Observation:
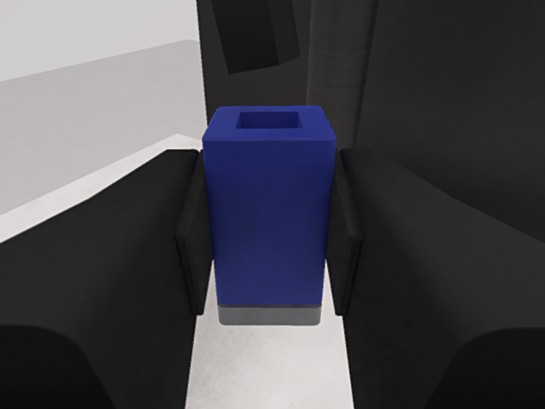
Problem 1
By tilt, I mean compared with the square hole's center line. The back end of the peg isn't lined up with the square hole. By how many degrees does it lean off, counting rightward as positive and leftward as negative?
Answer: -12°
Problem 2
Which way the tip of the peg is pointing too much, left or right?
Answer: It points too much to the right.
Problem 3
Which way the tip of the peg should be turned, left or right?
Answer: It should be turned to the left.
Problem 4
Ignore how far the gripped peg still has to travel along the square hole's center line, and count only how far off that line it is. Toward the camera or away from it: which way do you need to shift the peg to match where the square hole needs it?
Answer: Toward
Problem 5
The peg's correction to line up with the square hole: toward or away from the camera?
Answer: Toward
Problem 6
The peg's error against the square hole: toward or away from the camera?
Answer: Away
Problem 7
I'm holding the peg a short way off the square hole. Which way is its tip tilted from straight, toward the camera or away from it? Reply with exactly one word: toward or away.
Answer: toward
